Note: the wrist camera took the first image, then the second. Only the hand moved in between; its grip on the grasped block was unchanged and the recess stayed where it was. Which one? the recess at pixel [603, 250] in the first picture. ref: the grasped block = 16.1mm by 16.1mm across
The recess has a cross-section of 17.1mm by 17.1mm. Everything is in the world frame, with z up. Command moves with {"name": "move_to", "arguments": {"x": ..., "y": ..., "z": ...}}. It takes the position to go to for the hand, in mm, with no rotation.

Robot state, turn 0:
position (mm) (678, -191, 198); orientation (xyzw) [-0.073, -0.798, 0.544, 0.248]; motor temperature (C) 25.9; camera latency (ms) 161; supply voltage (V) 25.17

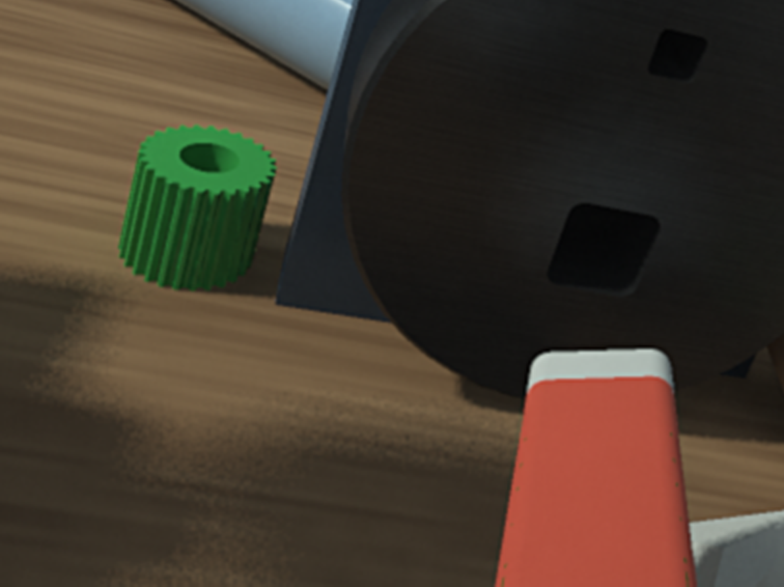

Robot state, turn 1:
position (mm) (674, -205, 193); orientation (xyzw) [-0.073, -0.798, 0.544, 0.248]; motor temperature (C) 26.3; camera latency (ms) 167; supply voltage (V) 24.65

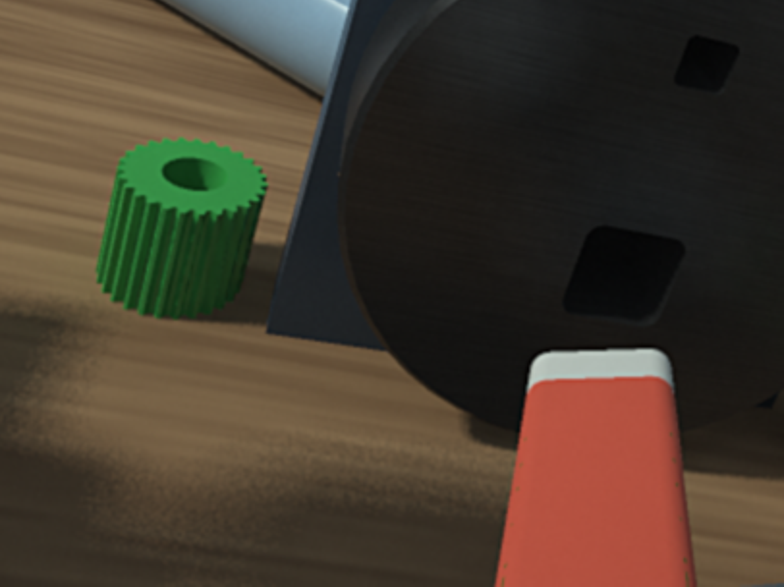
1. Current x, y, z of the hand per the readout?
(674, -205, 193)

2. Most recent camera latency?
167 ms

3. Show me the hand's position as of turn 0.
(678, -191, 198)
